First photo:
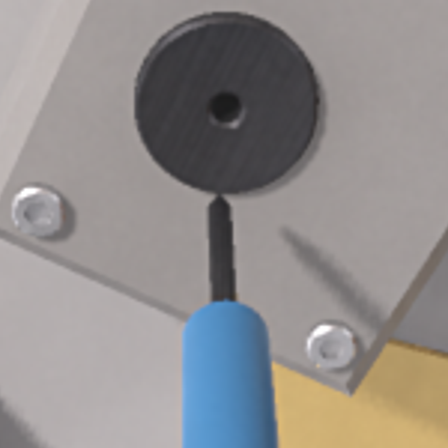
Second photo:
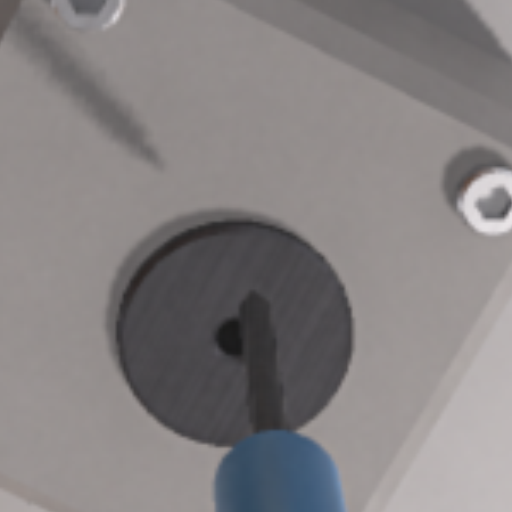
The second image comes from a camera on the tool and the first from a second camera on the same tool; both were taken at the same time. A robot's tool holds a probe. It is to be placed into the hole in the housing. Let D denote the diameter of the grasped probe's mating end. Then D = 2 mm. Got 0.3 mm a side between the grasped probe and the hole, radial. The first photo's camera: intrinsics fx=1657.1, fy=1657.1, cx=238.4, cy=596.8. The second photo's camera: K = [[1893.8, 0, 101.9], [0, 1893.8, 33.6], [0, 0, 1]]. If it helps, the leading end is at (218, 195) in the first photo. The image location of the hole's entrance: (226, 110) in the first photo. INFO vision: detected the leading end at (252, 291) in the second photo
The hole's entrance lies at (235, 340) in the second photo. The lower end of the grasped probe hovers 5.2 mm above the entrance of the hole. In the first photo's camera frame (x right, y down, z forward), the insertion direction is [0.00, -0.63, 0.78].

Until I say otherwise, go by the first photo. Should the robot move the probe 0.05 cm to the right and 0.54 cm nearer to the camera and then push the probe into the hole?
Yes. It's already straight, so go ahead.
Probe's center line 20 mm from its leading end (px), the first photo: (224, 304)
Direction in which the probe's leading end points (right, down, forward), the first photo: [-0.03, -0.60, 0.80]
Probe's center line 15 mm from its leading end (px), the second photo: (265, 395)
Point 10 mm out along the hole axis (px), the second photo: (247, 402)
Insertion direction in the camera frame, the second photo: [0.00, -0.22, 0.97]
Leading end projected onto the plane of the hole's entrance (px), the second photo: (246, 263)
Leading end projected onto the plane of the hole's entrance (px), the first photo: (219, 169)
